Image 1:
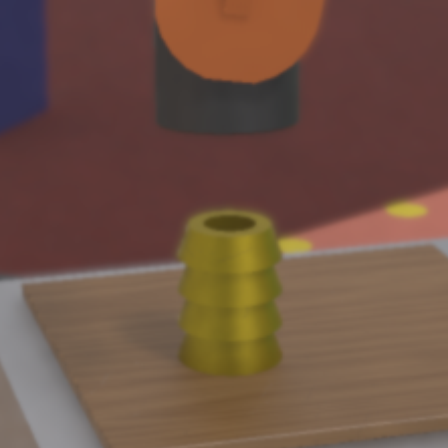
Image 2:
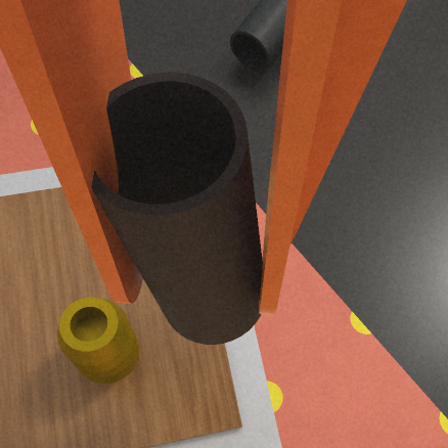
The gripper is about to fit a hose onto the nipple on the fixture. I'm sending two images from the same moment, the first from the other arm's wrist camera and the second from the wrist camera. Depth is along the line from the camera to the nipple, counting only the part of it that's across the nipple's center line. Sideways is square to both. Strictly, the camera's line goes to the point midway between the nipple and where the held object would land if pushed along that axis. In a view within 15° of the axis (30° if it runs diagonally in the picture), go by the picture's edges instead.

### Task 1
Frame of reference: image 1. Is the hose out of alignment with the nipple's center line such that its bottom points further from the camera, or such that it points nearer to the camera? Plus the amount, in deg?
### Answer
Nearer, 6°

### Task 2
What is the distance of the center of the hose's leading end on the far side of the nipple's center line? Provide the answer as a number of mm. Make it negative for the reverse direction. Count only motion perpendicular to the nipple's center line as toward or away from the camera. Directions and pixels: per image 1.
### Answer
-25.6

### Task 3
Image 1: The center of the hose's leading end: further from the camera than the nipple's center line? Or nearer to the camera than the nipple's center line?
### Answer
Nearer
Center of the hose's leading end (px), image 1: [227, 122]
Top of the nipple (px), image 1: [229, 223]
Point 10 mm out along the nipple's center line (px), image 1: [229, 154]
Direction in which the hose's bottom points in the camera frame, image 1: [0.02, 0.99, 0.15]
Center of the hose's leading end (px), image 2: [214, 295]
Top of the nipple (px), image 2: [88, 323]
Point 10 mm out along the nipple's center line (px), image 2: [77, 305]
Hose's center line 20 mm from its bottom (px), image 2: [196, 241]
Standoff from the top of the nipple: 21.6 mm
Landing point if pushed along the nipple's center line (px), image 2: [216, 335]
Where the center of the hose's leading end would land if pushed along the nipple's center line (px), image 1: [227, 288]

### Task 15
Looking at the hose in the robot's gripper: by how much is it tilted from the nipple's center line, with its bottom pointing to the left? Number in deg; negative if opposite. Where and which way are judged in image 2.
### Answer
-5

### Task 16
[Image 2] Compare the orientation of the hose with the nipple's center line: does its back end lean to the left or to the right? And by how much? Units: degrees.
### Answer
Left, 5°
